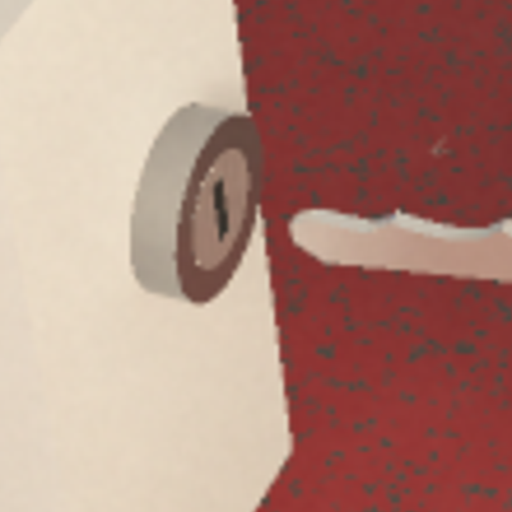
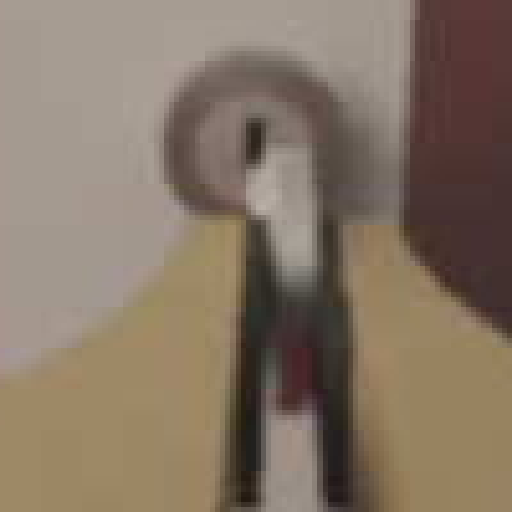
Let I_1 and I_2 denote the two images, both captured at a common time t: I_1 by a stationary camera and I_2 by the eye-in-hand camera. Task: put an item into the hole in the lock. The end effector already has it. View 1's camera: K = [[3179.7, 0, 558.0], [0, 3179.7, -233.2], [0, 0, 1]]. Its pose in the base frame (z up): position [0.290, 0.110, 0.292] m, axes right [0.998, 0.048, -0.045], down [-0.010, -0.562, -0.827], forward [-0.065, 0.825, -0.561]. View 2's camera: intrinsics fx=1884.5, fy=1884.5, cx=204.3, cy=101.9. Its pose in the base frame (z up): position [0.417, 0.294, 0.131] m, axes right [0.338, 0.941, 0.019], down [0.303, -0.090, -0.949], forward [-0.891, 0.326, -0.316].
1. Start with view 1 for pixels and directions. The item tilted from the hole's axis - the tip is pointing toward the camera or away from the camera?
away
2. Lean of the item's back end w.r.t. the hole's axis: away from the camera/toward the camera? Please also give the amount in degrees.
toward, 7°
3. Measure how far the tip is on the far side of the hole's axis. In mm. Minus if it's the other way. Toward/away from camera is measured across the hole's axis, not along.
0.1
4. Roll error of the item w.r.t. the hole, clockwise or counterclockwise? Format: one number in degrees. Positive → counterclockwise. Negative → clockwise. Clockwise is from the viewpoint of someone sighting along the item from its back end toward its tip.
0
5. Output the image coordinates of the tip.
[295, 227]
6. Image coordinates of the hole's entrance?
[220, 208]
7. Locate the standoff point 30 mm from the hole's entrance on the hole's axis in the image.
[473, 268]
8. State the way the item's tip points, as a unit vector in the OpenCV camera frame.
[-0.91, -0.03, 0.41]
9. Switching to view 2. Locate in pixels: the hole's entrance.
[254, 151]
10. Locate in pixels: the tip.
[258, 181]
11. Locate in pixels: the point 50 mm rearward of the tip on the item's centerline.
[292, 299]
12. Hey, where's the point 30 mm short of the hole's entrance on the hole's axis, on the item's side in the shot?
[269, 255]
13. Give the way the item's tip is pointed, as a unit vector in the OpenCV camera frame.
[-0.03, -0.15, 0.99]
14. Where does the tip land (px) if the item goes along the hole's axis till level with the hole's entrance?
[254, 153]
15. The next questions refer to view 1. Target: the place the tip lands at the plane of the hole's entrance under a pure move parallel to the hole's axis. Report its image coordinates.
[220, 210]
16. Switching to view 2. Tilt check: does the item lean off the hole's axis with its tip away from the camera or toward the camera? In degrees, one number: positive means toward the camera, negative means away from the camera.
-9
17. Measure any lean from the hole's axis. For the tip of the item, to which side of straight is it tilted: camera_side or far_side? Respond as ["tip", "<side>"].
["tip", "far_side"]
